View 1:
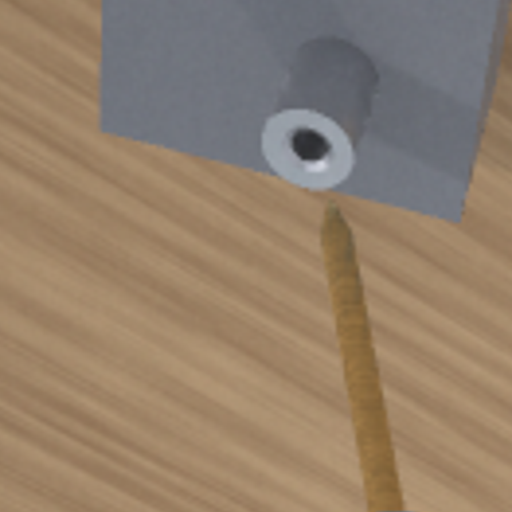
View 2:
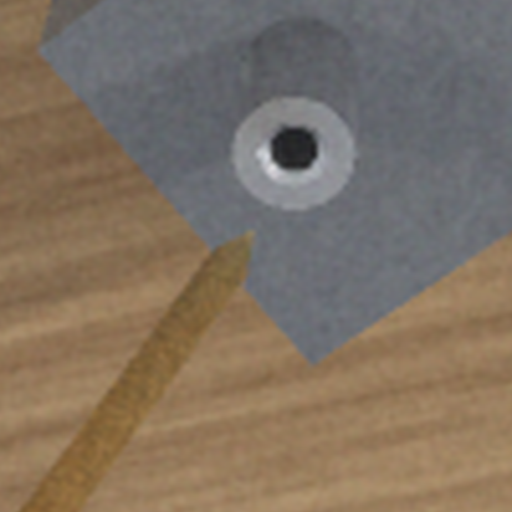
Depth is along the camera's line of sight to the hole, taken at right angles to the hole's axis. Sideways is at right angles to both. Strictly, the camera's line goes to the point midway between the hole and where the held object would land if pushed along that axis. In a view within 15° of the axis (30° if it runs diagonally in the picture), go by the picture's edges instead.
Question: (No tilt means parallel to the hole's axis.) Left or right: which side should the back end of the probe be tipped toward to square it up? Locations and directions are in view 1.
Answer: Left
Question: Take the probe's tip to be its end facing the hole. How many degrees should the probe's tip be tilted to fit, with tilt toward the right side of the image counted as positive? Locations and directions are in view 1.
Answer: 19°
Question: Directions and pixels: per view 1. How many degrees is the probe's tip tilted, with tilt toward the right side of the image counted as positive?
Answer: -19°
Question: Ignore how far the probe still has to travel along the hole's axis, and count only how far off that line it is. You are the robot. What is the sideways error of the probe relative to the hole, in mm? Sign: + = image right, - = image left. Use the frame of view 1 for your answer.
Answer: +3 mm
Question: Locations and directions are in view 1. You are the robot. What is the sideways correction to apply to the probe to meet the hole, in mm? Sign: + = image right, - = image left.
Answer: -3 mm
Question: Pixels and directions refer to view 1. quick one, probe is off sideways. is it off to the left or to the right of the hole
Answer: to the right
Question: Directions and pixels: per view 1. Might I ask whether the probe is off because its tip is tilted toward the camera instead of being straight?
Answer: Yes
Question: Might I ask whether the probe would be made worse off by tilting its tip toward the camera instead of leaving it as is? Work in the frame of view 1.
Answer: Yes
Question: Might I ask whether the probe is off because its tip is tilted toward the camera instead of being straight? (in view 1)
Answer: Yes
